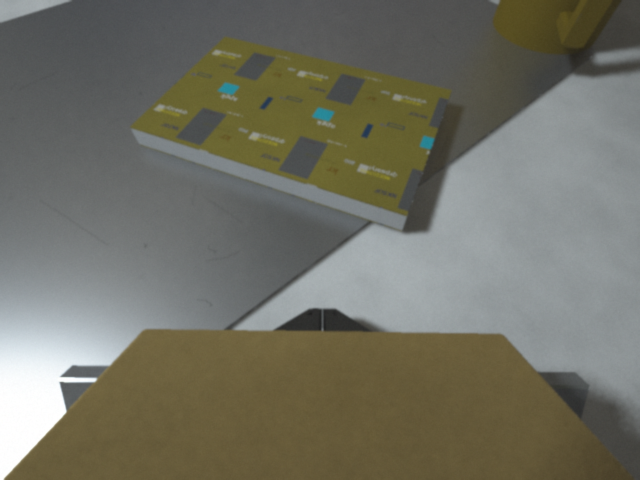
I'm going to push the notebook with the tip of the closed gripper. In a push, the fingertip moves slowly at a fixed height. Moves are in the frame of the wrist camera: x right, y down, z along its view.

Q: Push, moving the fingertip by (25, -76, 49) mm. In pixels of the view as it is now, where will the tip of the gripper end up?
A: (370, 149)

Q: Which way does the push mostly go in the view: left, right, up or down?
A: up

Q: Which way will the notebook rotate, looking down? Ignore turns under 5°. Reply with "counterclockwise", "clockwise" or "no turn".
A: counterclockwise

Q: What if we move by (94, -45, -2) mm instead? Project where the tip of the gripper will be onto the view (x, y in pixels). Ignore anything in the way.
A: (574, 197)

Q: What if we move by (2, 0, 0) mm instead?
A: (327, 317)

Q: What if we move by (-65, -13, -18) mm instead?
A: (126, 290)

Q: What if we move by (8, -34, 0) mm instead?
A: (342, 228)

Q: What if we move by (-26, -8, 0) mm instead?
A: (254, 296)

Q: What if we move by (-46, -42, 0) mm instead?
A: (200, 206)
